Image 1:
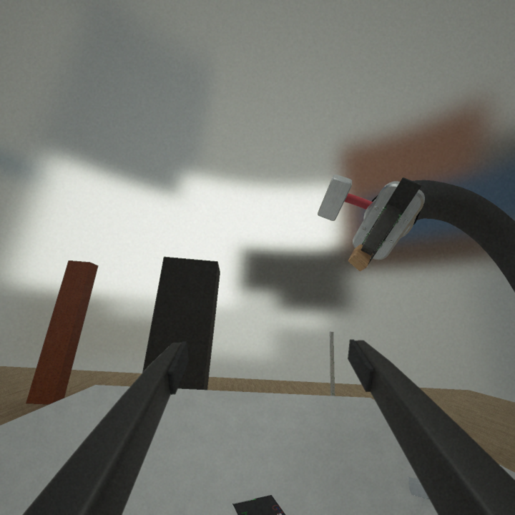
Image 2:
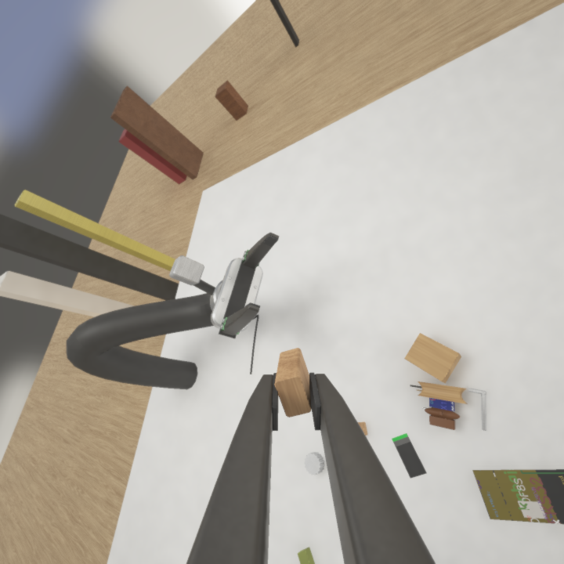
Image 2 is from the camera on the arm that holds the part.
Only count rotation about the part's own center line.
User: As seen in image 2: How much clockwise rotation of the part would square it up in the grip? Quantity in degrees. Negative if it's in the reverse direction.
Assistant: +18
